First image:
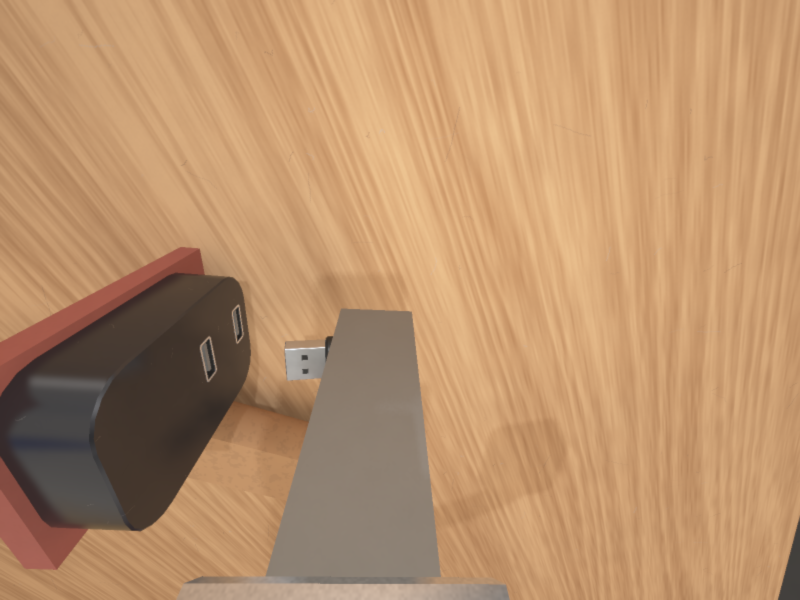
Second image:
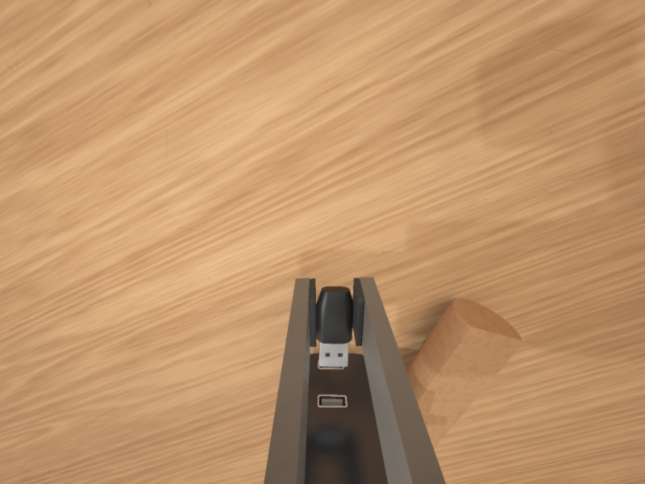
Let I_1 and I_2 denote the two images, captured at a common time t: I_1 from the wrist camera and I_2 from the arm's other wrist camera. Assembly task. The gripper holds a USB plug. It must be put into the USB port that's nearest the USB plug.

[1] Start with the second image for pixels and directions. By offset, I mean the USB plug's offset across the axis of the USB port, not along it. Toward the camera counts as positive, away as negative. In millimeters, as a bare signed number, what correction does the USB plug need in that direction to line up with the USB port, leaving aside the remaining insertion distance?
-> 1.2
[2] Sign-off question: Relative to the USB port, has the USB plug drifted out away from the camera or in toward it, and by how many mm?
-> Out away from the camera, 1.2 mm
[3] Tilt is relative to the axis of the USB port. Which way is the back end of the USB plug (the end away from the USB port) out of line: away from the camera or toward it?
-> Away from the camera
